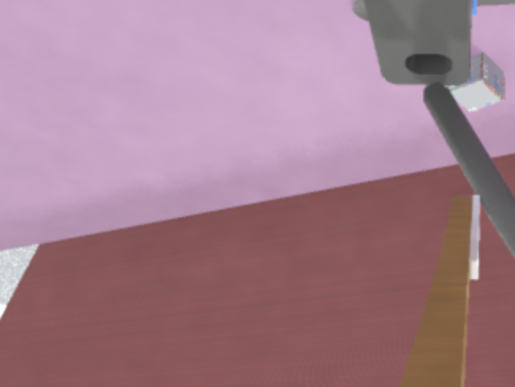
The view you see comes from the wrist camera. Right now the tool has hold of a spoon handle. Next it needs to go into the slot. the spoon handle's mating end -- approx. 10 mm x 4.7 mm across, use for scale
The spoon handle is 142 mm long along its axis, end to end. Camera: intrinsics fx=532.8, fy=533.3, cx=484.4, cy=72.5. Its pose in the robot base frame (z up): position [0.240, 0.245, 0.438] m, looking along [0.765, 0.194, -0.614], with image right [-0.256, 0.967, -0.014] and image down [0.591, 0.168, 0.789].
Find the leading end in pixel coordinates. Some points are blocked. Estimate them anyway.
(431, 86)
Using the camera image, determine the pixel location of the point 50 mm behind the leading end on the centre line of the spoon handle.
(502, 208)
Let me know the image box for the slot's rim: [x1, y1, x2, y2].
[404, 53, 453, 74]
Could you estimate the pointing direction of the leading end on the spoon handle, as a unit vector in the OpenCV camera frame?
[-0.48, -0.72, 0.50]
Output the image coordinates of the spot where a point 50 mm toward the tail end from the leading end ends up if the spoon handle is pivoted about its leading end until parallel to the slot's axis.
(418, 224)
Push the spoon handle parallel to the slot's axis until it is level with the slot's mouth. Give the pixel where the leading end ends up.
(431, 83)
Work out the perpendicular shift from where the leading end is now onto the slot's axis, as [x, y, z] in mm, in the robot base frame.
[-10.0, -2.7, 0.0]
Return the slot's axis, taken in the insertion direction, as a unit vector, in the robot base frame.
[0.00, 0.00, -1.00]
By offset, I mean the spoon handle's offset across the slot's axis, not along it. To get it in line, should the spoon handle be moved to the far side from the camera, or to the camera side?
To the camera side, 10.3 mm.
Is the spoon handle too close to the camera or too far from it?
Too far
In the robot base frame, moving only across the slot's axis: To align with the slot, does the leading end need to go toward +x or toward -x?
-x
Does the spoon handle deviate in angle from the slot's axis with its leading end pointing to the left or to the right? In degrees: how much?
Left, 30 degrees
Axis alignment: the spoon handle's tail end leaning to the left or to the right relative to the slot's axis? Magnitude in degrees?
Right, 30 degrees
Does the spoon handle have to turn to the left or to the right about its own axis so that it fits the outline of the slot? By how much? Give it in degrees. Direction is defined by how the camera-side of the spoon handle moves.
0 degrees
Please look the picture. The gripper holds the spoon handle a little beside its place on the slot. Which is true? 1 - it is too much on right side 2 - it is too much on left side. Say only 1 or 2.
1
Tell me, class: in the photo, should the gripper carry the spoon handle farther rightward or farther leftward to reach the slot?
It should carry it farther leftward.
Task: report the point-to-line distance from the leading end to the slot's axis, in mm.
10.4 mm
